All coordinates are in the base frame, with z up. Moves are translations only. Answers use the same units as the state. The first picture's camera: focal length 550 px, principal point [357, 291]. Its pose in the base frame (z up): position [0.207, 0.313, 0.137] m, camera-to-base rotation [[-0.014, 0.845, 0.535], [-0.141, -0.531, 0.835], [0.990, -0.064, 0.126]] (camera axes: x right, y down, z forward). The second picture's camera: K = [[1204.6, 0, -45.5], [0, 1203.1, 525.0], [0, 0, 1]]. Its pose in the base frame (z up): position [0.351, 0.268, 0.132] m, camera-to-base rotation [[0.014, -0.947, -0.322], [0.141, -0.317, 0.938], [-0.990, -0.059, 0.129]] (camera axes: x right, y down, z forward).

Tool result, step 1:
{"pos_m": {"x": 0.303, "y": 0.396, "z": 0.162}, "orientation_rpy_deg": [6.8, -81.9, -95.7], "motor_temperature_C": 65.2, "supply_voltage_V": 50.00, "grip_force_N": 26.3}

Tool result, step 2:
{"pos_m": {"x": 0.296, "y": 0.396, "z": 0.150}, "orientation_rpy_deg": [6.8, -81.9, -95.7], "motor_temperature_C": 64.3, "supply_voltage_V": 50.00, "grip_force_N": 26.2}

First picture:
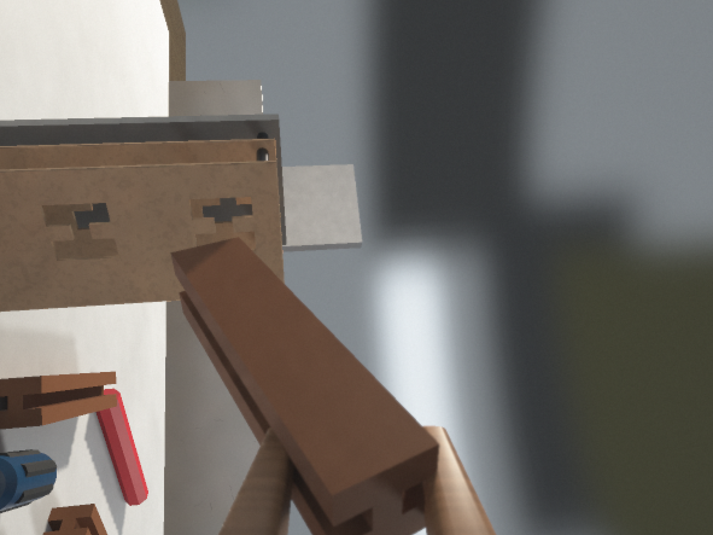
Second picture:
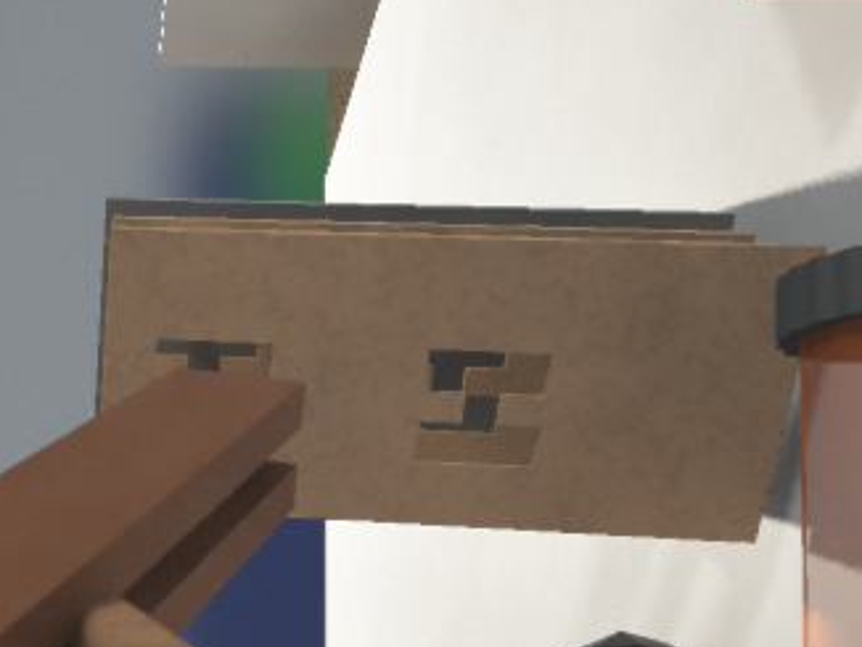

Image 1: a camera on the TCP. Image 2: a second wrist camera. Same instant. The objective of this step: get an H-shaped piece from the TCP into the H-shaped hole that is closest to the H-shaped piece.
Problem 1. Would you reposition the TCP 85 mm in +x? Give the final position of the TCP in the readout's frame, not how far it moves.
{"x": 0.381, "y": 0.396, "z": 0.150}
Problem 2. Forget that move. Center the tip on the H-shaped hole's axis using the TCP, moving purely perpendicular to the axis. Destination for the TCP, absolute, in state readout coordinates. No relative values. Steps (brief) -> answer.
Now at {"x": 0.296, "y": 0.396, "z": 0.150}
Move by {"x": -0.001, "y": 0.000, "z": 0.002}
x: 0.296 - 0.001 = 0.295
y: 0.396 + 0.000 = 0.396
z: 0.150 + 0.002 = 0.152
=> {"x": 0.295, "y": 0.396, "z": 0.152}
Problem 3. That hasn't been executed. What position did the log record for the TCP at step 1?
{"x": 0.303, "y": 0.396, "z": 0.162}
